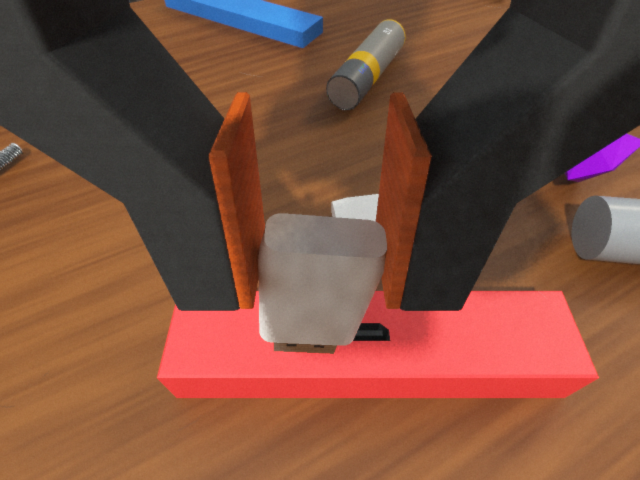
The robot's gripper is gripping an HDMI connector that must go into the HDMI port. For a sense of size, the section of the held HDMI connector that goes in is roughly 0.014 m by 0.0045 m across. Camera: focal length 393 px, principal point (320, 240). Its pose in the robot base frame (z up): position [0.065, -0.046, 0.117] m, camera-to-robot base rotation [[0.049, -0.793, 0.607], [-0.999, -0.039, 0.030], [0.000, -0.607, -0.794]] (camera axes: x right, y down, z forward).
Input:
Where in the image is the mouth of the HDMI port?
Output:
(362, 331)
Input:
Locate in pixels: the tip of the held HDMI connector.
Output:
(303, 343)
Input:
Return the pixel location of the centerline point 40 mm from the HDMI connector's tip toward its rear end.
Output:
(325, 241)
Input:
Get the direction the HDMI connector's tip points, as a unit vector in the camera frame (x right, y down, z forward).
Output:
[-0.11, 0.60, 0.79]
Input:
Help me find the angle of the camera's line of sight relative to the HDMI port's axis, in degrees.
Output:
25°
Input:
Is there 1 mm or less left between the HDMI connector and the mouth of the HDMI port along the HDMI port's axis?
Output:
no
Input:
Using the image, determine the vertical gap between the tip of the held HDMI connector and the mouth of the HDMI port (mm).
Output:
11.3 mm
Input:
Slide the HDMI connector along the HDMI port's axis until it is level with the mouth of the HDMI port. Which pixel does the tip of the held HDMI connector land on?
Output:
(305, 361)
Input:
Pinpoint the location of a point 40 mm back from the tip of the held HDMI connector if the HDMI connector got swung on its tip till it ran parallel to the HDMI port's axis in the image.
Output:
(295, 239)
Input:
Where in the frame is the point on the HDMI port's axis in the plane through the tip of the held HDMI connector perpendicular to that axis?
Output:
(366, 312)
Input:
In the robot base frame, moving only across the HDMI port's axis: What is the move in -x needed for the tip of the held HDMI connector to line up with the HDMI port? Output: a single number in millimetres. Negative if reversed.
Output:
-8.8
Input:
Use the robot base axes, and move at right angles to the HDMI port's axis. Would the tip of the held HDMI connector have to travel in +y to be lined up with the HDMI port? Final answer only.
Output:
no
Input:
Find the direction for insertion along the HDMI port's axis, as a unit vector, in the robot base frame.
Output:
[0.00, 0.00, -1.00]
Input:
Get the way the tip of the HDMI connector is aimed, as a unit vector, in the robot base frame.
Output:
[0.00, 0.11, -0.99]
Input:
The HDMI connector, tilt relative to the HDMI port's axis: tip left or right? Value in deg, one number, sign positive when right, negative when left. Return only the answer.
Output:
-7
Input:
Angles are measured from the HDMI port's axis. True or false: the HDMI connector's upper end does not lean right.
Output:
false
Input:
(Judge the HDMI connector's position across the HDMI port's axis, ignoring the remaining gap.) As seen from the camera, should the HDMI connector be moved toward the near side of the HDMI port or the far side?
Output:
far
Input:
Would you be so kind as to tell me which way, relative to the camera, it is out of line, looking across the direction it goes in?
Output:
Toward the camera
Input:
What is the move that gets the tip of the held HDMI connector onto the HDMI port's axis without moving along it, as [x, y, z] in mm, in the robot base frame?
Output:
[8.8, -14.7, 0.0]
